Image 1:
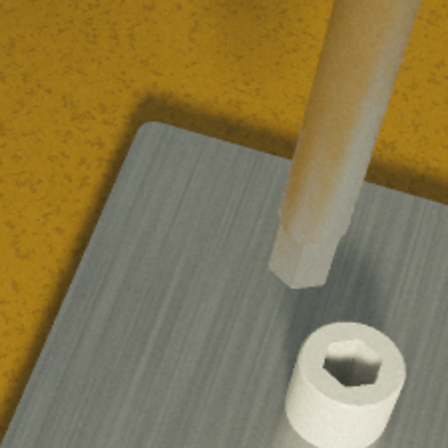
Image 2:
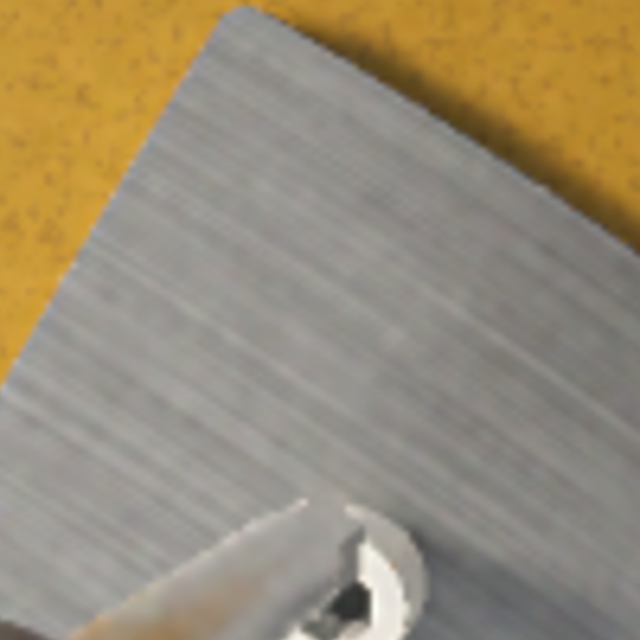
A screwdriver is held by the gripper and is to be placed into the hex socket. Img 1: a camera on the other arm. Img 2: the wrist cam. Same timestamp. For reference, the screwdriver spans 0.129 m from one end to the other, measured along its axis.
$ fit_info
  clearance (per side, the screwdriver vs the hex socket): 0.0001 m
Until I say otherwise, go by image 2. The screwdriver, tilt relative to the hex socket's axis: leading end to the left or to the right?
right
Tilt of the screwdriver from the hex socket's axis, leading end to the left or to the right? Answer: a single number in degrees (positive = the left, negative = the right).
-3.1
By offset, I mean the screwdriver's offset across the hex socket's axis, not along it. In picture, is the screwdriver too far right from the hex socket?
Yes
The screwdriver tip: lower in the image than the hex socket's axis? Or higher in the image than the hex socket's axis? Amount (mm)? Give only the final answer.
11 mm higher
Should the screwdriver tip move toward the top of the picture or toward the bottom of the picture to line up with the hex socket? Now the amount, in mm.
11 mm down
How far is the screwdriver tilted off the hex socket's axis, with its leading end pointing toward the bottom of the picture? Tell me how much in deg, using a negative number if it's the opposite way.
1.4
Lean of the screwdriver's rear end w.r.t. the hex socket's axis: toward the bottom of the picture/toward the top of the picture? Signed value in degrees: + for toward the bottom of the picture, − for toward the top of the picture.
-1.4
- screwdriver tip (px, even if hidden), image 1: [300, 265]
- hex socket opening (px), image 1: [352, 363]
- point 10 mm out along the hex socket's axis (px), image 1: [368, 320]
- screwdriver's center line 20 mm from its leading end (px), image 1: [329, 165]
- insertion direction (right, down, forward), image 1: [-0.06, 0.51, 0.86]
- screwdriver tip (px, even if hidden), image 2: [320, 543]
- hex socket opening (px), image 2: [330, 607]
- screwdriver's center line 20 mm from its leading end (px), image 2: [253, 591]
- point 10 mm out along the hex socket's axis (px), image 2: [310, 633]
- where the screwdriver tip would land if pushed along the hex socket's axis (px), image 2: [362, 498]
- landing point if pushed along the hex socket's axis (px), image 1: [273, 359]
